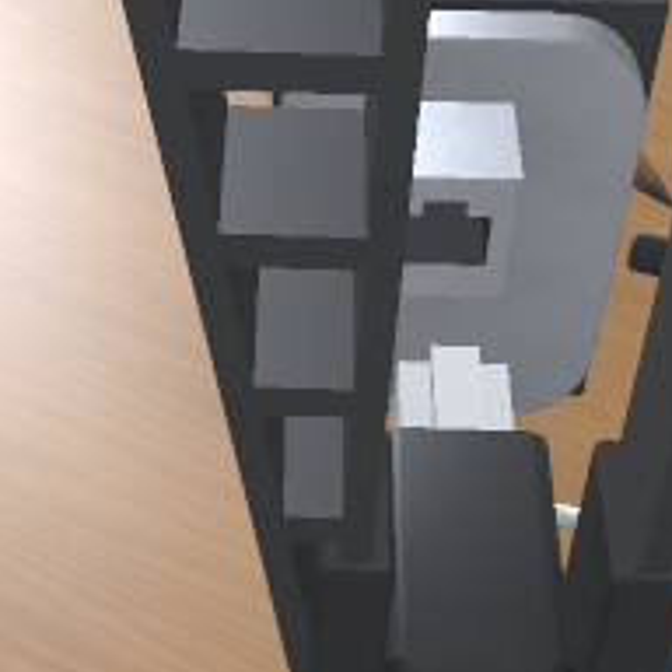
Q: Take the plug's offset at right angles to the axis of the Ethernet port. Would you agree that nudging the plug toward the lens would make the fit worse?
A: Yes

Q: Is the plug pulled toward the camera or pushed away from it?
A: pulled

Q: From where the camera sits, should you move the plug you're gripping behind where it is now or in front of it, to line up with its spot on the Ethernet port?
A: Behind
